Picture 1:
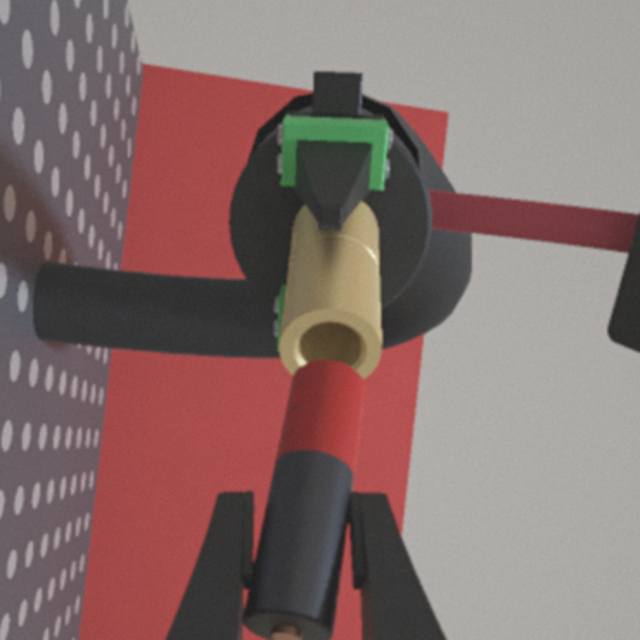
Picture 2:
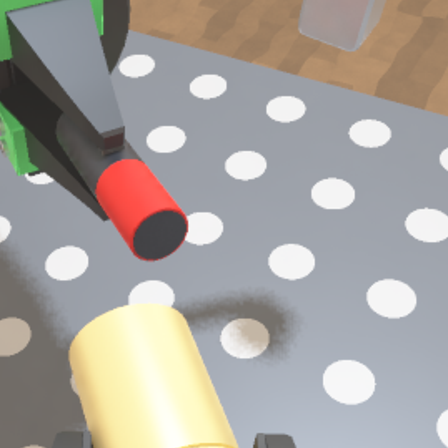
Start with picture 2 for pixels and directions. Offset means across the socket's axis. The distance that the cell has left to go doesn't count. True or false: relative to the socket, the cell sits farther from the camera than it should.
True

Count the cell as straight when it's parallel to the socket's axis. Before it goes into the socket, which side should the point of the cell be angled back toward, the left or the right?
It should be angled back toward the left.

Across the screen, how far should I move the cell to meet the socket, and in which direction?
14 mm to the left

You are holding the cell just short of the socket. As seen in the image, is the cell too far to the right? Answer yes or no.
Yes

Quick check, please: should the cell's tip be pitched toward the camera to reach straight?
No

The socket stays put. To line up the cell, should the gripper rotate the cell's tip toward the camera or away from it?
Rotate the tip 3.4° away from the camera.

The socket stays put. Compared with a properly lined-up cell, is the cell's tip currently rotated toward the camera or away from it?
The tip is rotated 3.4° toward the camera.
